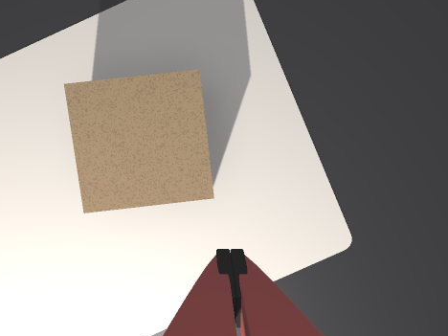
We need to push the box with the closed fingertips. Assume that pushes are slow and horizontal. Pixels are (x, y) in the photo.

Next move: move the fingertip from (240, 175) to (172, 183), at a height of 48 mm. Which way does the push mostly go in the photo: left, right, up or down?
left

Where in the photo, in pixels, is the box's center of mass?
(147, 141)

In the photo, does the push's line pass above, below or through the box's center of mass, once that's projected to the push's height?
Below it

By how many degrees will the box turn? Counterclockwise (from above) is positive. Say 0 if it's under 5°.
-22
